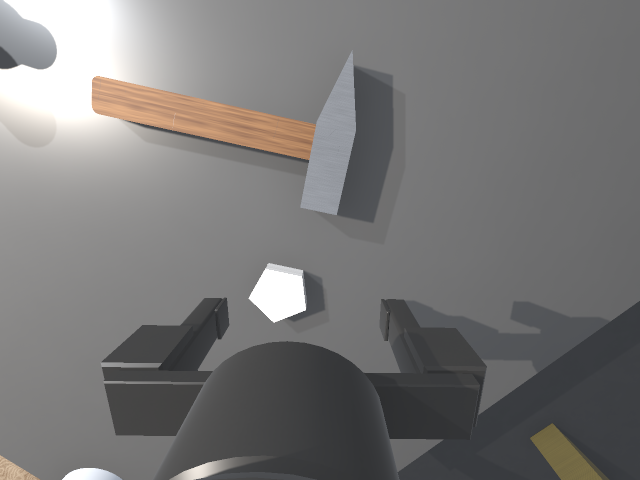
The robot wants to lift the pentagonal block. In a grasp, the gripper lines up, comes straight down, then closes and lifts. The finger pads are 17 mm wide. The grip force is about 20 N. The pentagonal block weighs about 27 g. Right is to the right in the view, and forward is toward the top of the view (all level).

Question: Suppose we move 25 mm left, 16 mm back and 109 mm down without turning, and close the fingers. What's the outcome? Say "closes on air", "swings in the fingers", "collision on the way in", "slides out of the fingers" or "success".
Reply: success

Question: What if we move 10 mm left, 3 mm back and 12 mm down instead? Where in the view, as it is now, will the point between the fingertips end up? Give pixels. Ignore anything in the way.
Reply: (288, 305)

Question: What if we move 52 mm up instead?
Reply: (294, 382)
